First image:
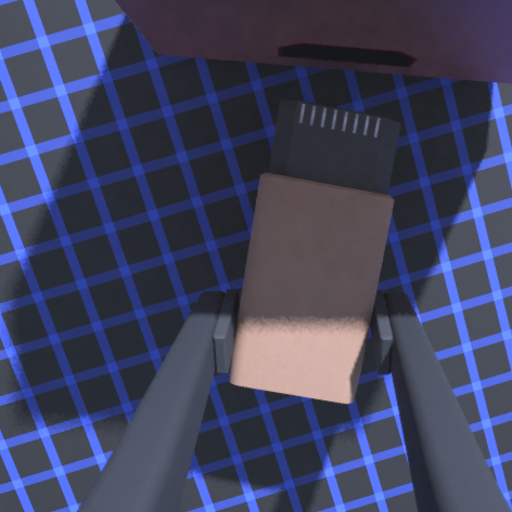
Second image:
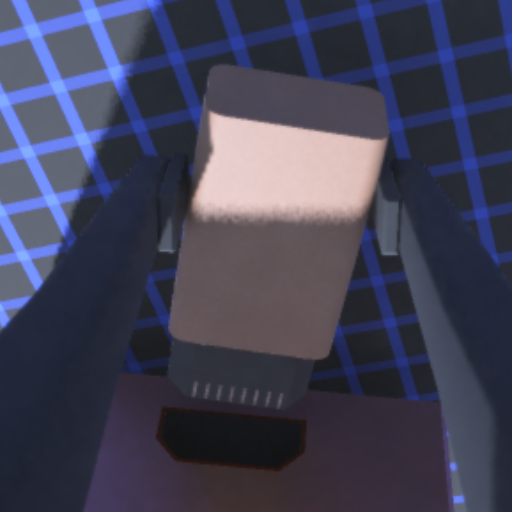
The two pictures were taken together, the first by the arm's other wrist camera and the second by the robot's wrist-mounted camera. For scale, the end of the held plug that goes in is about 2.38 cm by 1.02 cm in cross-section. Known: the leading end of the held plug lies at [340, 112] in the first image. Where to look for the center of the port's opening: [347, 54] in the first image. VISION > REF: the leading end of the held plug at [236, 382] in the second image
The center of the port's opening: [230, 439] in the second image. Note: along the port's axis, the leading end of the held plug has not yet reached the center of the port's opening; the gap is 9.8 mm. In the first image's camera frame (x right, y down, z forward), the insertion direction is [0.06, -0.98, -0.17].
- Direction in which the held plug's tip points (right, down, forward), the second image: [-0.17, 0.80, 0.58]
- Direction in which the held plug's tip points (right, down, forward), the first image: [0.18, -0.97, -0.17]
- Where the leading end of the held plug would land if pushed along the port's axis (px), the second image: [234, 422]

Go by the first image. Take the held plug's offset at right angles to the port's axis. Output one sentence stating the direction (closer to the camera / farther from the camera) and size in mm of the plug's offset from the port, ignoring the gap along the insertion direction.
The plug is 4 mm farther from the camera.

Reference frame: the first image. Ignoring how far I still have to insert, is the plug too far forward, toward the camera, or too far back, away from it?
It's too far back.
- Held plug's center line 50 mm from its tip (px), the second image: [290, 135]
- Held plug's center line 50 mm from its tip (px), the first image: [297, 357]
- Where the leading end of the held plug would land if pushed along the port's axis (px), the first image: [344, 59]

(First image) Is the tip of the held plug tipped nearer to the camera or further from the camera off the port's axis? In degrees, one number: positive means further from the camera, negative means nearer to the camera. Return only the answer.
0.2

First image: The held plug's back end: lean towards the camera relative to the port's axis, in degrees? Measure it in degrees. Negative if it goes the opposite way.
0.2
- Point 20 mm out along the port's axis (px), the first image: [340, 164]
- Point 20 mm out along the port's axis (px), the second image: [235, 354]

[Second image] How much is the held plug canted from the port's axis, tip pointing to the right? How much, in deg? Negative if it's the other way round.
-6.7

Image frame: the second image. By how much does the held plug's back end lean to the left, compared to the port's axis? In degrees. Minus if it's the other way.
-6.7
